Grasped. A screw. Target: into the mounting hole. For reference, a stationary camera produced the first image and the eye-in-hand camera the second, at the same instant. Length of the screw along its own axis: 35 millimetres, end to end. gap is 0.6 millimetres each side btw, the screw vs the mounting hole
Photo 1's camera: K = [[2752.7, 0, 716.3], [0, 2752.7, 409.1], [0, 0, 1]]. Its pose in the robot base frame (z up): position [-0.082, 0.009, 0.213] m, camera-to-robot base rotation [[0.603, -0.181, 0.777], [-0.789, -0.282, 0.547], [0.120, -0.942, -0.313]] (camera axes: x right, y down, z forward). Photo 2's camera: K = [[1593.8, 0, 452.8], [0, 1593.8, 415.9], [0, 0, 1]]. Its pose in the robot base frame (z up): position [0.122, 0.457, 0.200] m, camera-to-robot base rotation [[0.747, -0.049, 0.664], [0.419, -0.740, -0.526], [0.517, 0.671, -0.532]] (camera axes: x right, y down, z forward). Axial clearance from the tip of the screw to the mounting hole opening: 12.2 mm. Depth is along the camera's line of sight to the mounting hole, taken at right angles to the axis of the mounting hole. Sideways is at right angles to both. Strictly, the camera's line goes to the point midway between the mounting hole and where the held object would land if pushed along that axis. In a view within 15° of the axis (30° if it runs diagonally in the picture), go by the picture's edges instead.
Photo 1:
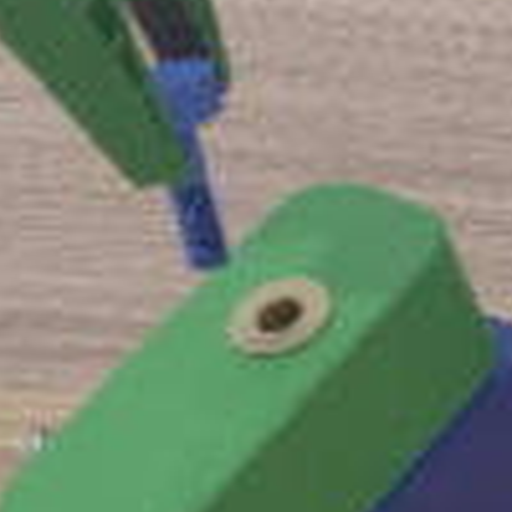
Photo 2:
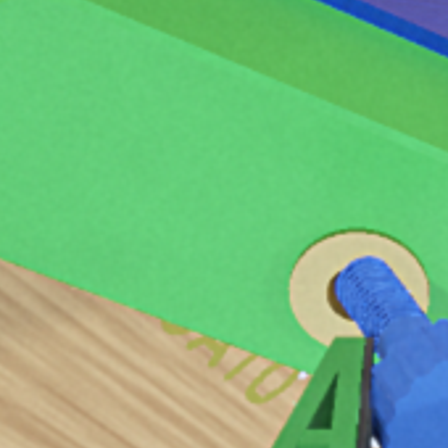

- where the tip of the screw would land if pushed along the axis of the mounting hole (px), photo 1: (235, 311)
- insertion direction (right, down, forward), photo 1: [0.24, 0.67, 0.70]
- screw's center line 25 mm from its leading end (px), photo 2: (432, 379)

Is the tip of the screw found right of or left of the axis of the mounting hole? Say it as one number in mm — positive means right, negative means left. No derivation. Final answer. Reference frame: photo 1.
-6.6

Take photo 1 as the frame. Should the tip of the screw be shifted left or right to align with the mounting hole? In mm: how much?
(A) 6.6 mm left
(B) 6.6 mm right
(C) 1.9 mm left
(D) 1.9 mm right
B
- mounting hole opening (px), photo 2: (359, 294)
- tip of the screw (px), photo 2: (364, 281)
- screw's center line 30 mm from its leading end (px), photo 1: (167, 106)
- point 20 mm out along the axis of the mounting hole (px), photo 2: (351, 374)
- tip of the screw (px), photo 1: (211, 263)
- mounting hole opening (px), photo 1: (279, 315)
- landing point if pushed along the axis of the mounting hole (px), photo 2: (368, 236)
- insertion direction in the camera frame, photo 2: [0.00, -0.58, 0.81]
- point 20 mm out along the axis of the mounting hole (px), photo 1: (239, 236)

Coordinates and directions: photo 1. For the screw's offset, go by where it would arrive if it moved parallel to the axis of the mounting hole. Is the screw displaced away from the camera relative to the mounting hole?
Yes

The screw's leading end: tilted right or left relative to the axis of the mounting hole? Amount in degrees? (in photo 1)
left, 11°

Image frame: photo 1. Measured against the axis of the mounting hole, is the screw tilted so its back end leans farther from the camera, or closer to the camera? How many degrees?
farther, 18°
